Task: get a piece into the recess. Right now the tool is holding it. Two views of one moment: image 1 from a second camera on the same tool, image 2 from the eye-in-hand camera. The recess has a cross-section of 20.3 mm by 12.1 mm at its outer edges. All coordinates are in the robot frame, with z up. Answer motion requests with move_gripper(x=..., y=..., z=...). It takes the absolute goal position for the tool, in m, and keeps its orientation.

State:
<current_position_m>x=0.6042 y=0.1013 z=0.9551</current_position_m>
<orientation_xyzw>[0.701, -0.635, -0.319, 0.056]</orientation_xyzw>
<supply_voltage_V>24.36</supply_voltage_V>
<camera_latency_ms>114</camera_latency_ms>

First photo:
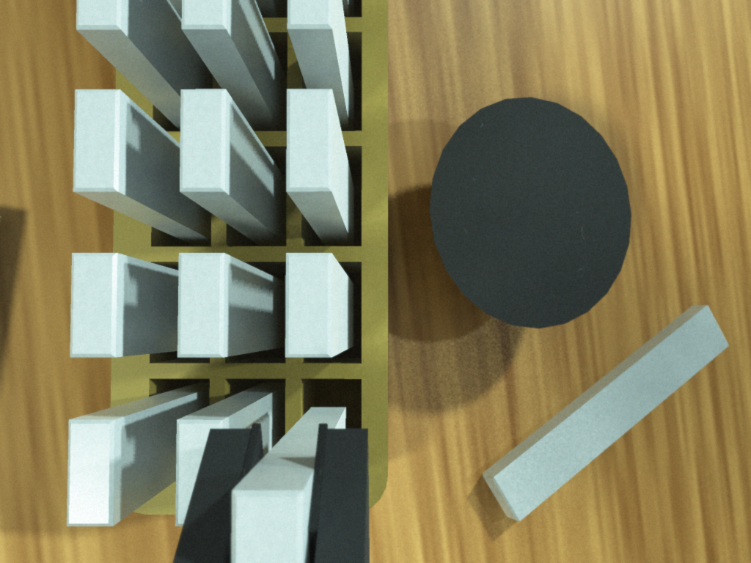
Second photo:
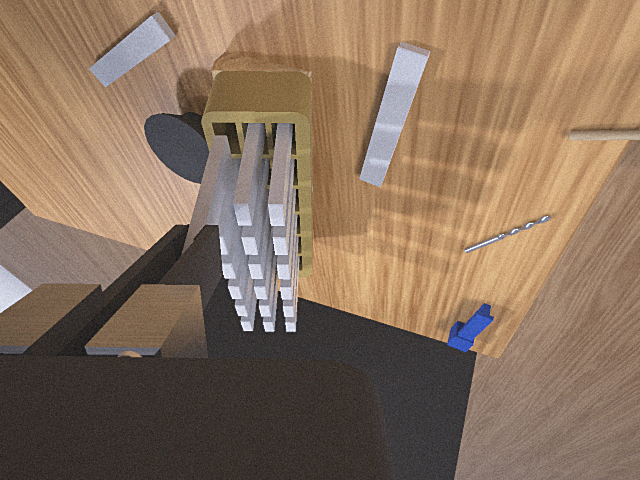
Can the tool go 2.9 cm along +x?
move_gripper(x=0.6332, y=0.1013, z=0.9551)
